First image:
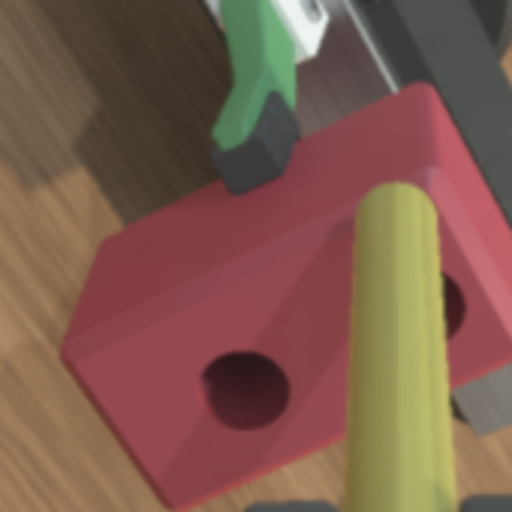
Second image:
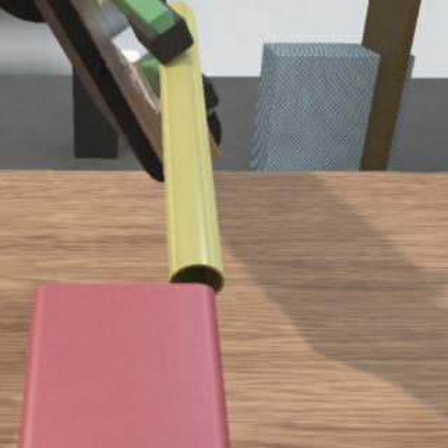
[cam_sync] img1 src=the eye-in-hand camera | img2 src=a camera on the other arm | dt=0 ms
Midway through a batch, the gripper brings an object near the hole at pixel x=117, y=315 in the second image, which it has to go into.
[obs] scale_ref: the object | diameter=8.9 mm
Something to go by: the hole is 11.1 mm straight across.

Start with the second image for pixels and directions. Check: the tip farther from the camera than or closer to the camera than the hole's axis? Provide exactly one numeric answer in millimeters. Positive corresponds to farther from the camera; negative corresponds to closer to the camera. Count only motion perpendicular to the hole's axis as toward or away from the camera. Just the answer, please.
-2.9
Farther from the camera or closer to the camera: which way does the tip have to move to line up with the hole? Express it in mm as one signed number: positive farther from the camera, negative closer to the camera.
+2.9
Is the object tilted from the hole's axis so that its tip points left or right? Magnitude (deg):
0 deg
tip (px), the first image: (396, 220)
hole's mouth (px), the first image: (418, 309)
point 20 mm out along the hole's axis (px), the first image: (424, 396)
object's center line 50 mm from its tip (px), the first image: (398, 472)
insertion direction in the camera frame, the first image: [-0.02, -0.42, 0.91]
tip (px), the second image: (196, 283)
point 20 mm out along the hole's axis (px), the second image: (118, 228)
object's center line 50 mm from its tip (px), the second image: (182, 101)
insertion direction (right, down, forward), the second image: [0.00, 0.80, -0.60]
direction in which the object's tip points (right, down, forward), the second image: [-0.01, 0.79, -0.61]
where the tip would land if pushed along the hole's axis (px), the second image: (198, 301)
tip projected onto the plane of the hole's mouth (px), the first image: (395, 206)
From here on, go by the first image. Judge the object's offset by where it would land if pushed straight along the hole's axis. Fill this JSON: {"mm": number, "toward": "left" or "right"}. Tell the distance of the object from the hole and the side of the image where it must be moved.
{"mm": 2.0, "toward": "right"}
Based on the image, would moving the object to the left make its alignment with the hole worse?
Yes
